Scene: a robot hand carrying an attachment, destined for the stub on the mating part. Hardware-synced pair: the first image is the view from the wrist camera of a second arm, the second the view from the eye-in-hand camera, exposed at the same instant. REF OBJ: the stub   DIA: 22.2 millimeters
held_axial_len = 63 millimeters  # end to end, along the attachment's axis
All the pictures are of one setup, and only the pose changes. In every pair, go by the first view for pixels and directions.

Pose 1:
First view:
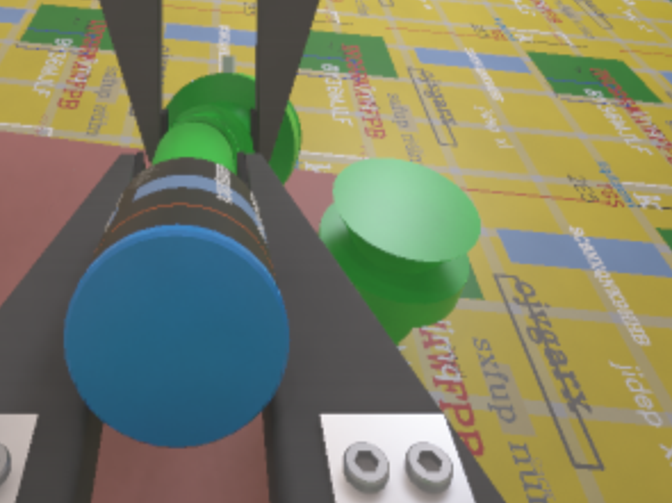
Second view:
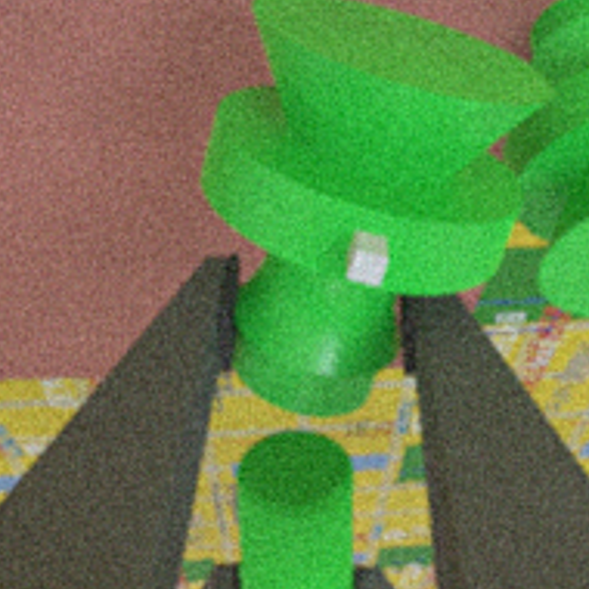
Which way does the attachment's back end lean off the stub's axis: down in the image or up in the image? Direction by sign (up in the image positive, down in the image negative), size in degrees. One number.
-5

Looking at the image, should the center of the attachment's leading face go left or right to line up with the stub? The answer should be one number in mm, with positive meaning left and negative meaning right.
1.2

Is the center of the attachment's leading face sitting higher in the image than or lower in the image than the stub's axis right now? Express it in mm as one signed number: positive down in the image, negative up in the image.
3.4
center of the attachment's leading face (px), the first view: (199, 155)

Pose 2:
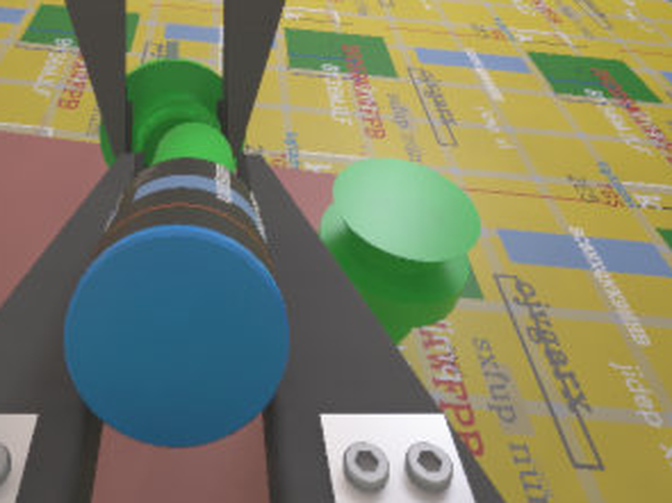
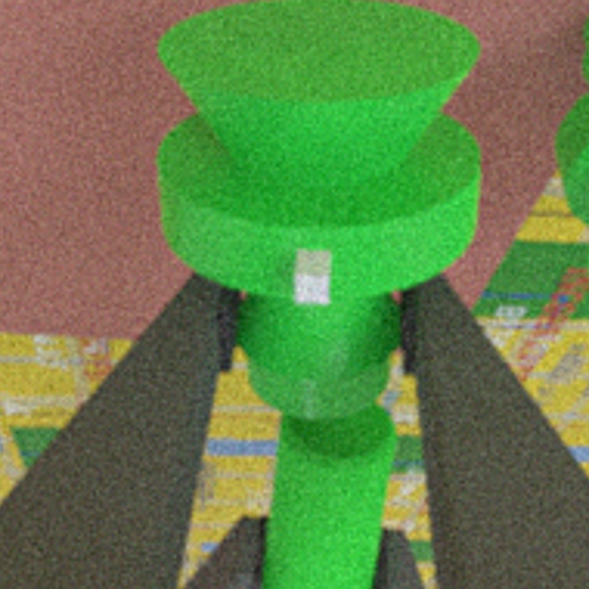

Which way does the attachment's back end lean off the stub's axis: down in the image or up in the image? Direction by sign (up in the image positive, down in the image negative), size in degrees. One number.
0

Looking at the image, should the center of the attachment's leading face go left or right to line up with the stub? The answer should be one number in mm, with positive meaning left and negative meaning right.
-4.8

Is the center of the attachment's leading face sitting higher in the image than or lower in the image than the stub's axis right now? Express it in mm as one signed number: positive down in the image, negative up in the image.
0.8
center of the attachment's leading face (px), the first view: (178, 154)

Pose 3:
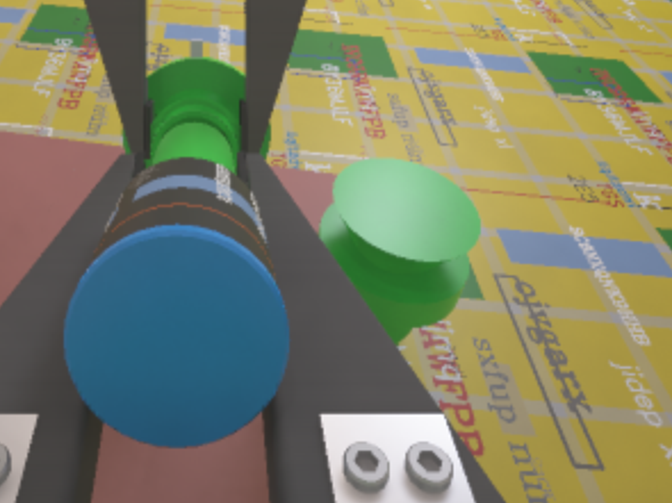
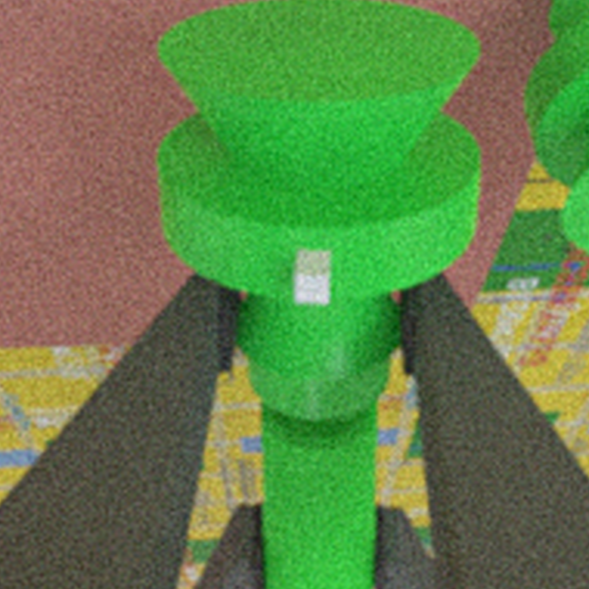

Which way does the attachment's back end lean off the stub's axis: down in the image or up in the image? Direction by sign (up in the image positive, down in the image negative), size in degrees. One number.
0

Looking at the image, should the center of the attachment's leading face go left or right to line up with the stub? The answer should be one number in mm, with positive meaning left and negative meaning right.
0.0

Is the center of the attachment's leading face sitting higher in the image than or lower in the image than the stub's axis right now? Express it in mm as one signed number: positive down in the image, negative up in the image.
0.0
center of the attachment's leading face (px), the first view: (194, 154)

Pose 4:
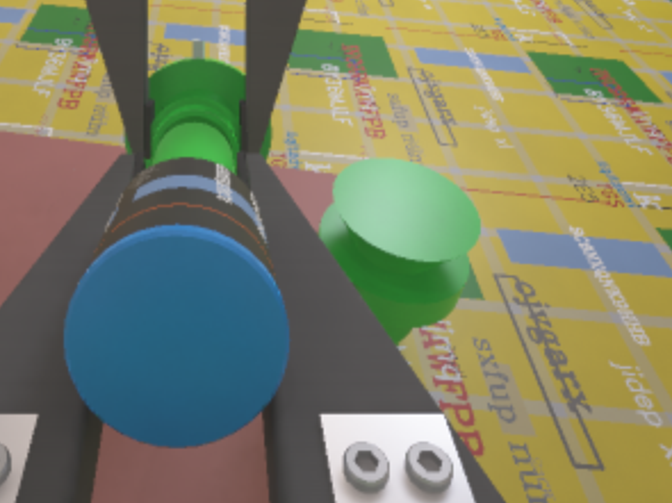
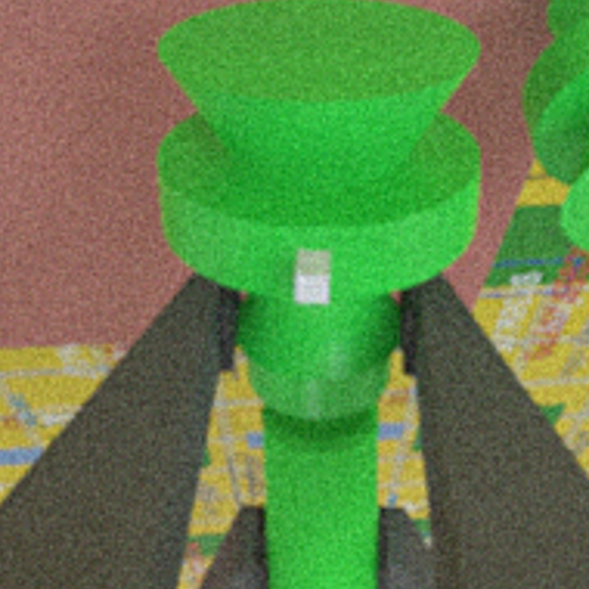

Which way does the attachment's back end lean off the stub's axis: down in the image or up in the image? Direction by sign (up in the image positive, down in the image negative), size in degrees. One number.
-1

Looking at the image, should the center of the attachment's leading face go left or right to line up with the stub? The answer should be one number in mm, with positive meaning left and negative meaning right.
0.0

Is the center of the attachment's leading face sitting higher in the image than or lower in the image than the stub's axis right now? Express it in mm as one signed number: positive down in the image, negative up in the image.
-0.1
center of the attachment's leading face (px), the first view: (194, 152)

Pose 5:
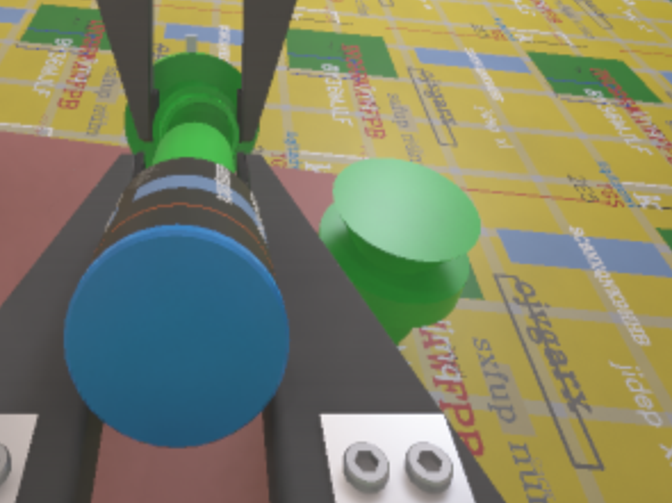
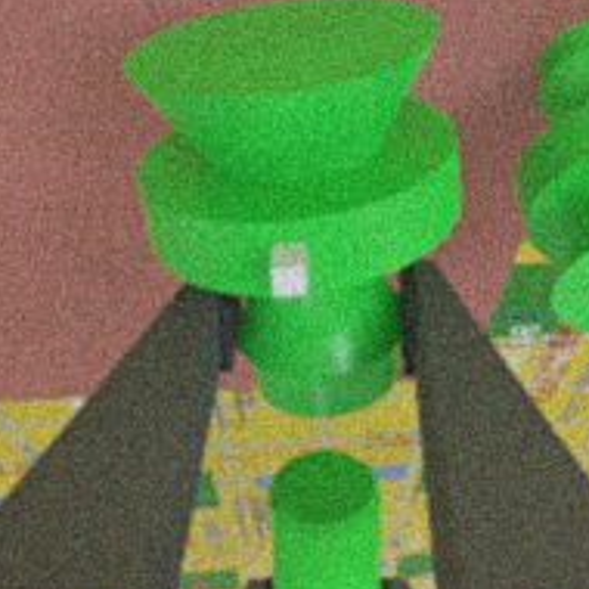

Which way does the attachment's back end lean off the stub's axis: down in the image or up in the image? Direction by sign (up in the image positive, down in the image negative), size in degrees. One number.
-1

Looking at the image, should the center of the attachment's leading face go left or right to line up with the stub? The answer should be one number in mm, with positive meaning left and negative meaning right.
1.3

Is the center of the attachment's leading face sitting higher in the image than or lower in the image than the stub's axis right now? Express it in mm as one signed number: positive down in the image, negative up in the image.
-1.3
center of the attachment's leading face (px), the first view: (200, 135)
